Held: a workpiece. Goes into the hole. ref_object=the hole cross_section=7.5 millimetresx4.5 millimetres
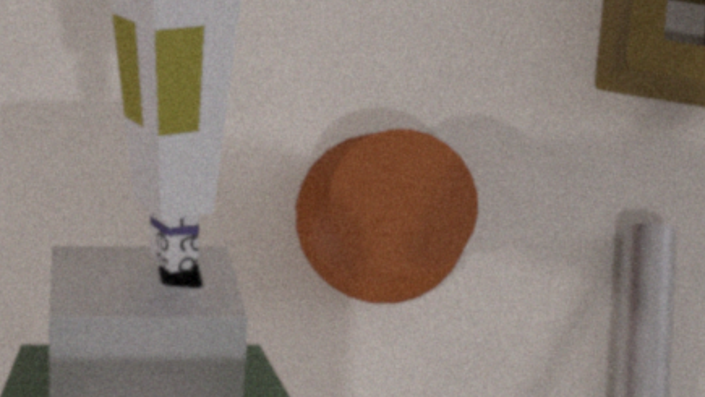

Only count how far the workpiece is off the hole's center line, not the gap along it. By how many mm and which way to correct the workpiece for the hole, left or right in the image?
0.9 mm right

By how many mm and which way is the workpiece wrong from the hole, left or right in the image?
0.9 mm left

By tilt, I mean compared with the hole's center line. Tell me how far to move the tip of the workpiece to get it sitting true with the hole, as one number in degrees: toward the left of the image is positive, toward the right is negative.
2°

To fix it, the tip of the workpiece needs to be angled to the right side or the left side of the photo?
It needs to be angled to the left side.

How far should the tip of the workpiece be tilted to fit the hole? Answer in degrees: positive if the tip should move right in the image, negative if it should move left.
-2°

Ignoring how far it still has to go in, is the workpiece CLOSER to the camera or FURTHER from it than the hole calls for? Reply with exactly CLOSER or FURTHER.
FURTHER

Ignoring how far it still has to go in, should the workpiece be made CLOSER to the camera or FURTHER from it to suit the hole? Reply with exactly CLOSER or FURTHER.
CLOSER

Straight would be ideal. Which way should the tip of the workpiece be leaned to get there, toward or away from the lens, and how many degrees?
Away from the lens, 2°

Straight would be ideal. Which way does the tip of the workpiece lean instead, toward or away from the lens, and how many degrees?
Toward the lens, 2°

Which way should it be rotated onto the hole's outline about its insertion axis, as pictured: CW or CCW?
CW

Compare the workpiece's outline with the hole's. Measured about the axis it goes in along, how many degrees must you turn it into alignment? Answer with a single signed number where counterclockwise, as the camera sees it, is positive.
-20 degrees
